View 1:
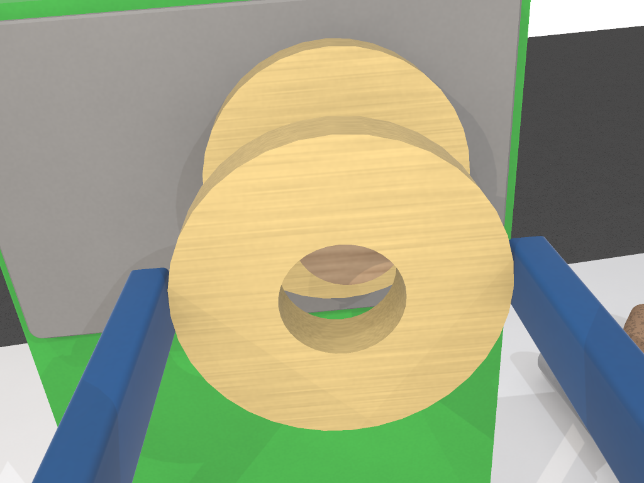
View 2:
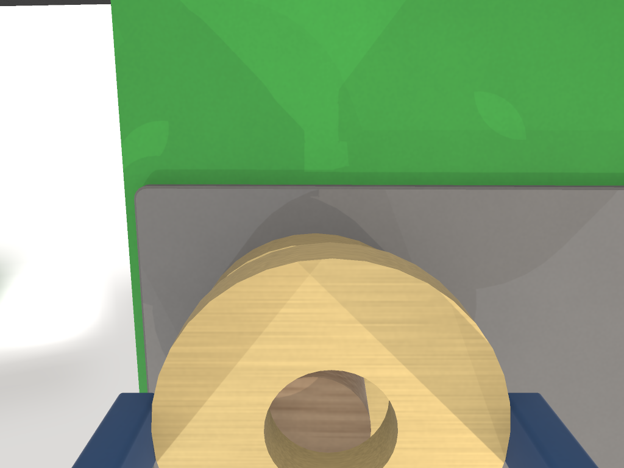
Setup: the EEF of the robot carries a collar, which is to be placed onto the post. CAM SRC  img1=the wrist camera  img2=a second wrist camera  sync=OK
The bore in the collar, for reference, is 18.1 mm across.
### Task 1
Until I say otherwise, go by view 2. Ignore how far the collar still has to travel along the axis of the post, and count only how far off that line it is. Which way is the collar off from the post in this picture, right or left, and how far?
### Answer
Right, 2.3 mm
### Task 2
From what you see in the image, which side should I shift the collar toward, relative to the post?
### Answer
The left
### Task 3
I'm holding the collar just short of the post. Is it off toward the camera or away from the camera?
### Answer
It's off toward the camera.
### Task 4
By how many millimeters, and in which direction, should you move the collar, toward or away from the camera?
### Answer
5.6 mm away from the camera
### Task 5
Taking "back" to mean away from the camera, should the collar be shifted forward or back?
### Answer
back
